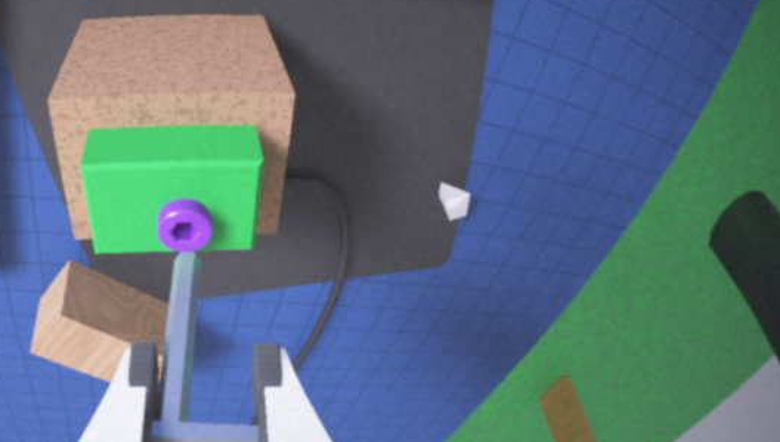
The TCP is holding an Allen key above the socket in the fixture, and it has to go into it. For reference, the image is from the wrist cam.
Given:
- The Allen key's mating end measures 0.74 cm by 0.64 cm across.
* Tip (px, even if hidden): (188, 259)
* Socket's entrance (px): (184, 233)
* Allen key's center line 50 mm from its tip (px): (171, 417)
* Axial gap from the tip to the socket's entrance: 8.5 mm
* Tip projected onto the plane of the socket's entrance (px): (187, 238)
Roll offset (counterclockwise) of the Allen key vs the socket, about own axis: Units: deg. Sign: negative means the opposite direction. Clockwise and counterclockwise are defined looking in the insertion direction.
1
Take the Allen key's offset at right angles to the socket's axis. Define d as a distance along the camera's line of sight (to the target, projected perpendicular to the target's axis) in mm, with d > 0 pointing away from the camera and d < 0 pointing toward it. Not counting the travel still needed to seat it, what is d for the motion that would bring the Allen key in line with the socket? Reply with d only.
-2.3
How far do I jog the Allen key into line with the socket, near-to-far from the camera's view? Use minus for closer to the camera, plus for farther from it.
-2.3 mm
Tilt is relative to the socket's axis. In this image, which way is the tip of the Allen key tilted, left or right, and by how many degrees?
Right, 6 degrees
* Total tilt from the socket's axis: 6°
